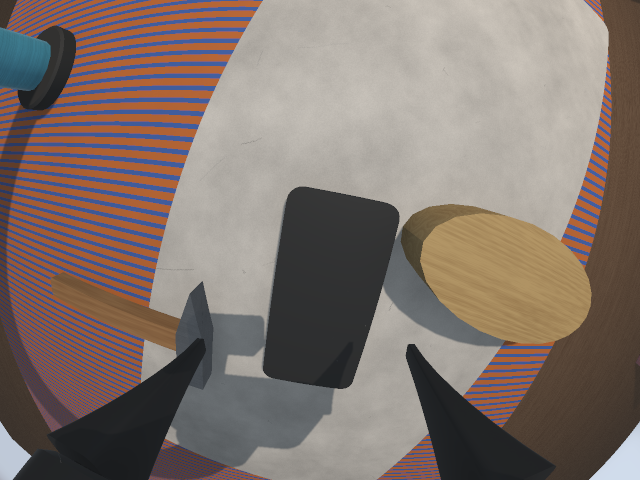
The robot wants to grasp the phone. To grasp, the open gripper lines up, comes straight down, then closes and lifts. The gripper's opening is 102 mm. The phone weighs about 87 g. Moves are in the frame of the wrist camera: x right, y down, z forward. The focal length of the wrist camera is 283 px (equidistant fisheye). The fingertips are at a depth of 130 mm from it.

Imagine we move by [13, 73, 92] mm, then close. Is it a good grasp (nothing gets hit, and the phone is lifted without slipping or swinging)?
No
